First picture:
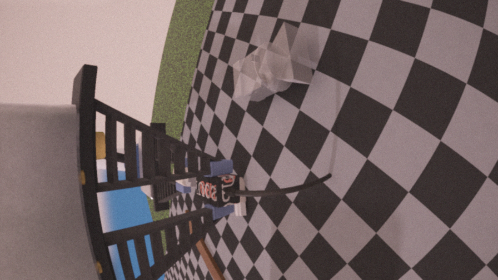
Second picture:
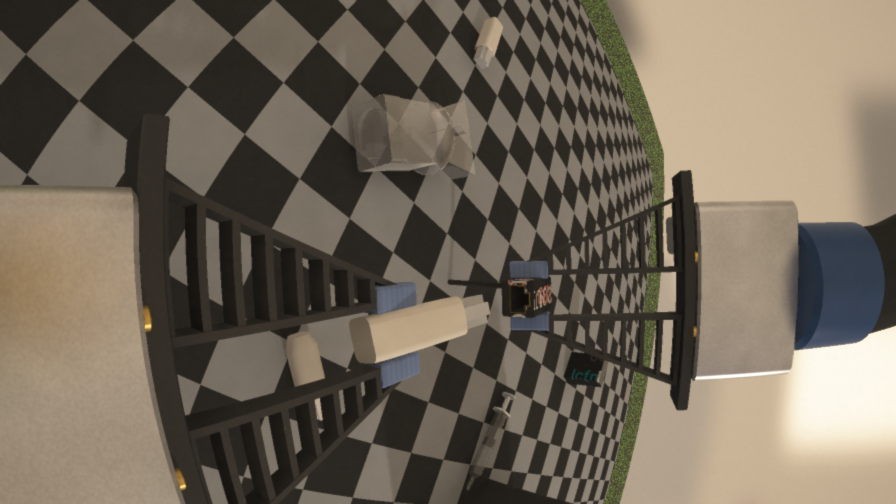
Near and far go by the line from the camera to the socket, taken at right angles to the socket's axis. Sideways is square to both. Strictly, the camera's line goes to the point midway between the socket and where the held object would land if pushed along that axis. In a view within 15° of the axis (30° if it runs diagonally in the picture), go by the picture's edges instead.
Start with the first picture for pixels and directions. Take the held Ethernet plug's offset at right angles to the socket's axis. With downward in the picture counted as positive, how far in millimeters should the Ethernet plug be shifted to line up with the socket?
+1 mm
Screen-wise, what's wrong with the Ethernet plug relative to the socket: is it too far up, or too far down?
It's too far up on the screen.
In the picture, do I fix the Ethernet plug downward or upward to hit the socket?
Fix it downward in the picture.
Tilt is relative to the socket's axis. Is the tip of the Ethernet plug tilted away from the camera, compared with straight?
No
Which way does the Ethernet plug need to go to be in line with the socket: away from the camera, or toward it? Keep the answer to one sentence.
It needs to go toward the camera.
